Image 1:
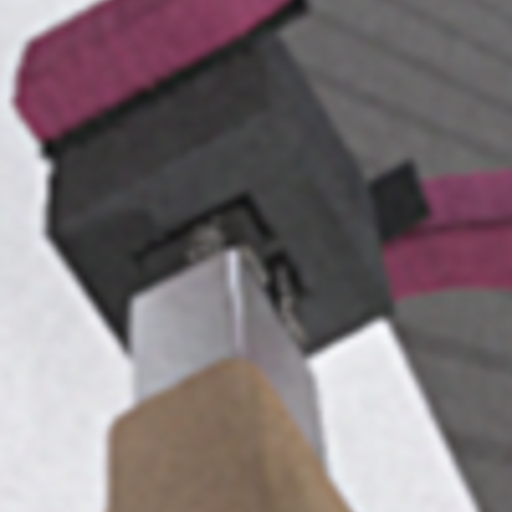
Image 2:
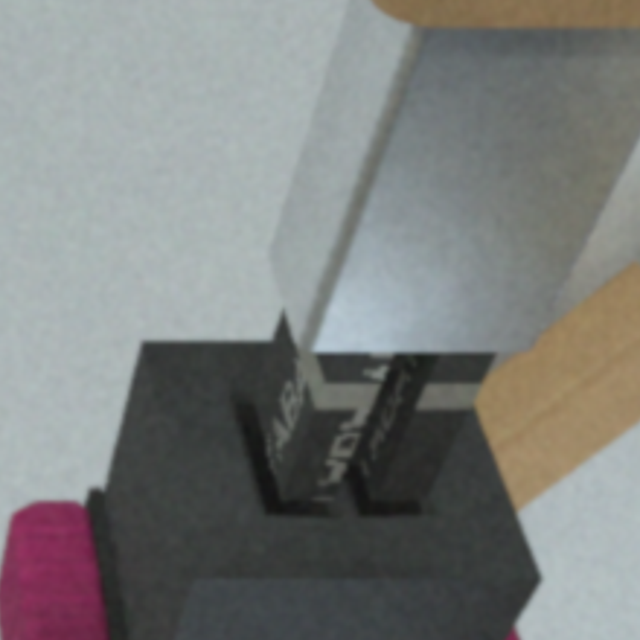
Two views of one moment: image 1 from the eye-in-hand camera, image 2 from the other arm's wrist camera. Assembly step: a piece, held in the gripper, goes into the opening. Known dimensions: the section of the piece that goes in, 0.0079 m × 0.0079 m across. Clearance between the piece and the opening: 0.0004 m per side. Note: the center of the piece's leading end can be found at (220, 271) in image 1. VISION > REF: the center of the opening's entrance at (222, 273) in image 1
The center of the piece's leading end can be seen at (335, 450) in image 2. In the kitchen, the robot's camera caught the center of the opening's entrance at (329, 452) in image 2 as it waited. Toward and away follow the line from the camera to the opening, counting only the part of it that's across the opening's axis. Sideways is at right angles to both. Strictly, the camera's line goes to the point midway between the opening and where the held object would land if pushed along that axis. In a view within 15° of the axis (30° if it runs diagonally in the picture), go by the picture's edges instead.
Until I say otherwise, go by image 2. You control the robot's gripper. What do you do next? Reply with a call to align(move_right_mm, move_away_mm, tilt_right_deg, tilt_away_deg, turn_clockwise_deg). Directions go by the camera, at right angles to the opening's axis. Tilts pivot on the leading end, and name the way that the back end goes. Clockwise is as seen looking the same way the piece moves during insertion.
align(-0.2, -0.1, 0, 0, 0)
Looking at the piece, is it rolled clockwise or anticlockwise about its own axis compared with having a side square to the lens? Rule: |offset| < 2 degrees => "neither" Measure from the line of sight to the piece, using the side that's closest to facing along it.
anticlockwise
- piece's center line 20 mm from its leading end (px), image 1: (229, 406)
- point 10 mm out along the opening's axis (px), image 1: (227, 337)
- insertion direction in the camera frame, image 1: [-0.10, -0.40, 0.91]
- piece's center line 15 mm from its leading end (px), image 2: (421, 239)
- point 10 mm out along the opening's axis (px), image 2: (383, 318)
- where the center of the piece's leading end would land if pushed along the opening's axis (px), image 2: (334, 452)
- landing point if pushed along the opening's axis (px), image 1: (220, 271)
